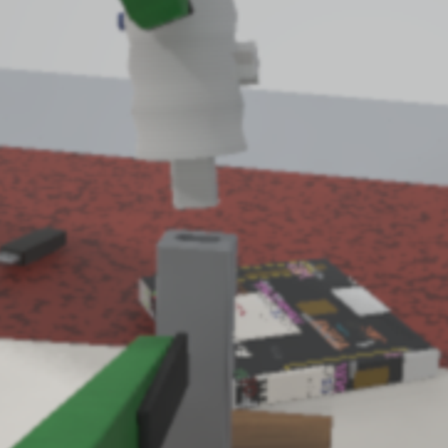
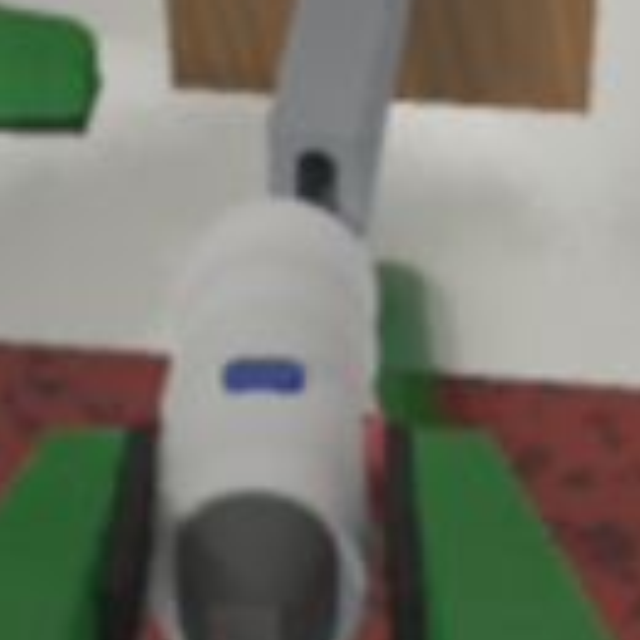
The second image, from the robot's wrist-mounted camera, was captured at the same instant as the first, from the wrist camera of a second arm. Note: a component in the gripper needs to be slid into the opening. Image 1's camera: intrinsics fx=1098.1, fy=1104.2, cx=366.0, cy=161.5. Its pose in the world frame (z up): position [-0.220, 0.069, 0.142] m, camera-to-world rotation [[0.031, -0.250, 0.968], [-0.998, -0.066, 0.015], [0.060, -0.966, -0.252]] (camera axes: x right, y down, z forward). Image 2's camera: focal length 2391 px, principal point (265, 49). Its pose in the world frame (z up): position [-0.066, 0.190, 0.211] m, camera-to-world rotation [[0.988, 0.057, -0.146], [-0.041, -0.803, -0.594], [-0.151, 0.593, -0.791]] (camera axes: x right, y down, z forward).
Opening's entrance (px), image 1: (198, 238)
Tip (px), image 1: (196, 206)
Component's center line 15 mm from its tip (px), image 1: (186, 88)
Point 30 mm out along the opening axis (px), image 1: (203, 5)
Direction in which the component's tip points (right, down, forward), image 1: [0.06, 0.99, 0.14]
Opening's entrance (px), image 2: (316, 187)
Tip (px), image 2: (282, 234)
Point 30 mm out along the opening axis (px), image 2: (241, 543)
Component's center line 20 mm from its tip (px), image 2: (267, 437)
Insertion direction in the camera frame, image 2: [0.15, -0.59, 0.79]
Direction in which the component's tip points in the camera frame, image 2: [0.05, -0.49, 0.87]
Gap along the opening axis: 4.8 mm
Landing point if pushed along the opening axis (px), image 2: (293, 185)
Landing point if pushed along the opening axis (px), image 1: (195, 242)
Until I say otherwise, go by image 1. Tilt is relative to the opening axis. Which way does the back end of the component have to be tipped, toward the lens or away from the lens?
Toward the lens
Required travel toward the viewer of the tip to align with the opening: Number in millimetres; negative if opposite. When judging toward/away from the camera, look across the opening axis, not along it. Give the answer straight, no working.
-1.5
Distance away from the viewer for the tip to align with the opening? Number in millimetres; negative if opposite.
+1.5
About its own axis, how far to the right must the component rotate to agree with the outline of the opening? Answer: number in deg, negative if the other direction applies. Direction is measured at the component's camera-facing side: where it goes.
+1
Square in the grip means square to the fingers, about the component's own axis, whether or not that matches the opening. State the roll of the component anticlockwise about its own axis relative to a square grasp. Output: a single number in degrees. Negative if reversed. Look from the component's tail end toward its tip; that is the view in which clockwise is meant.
0
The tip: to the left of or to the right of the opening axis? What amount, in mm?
Left, 0.3 mm
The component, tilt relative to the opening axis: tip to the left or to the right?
Right
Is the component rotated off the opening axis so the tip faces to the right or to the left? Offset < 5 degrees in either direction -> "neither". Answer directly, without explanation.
Right
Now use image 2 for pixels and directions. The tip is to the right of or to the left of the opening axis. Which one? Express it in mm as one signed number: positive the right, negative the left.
-1.5
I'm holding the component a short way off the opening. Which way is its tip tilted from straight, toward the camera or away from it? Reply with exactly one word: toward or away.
away
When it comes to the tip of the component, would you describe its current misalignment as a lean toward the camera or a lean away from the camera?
Away
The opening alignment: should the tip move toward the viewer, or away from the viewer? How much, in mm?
Toward, 0.3 mm
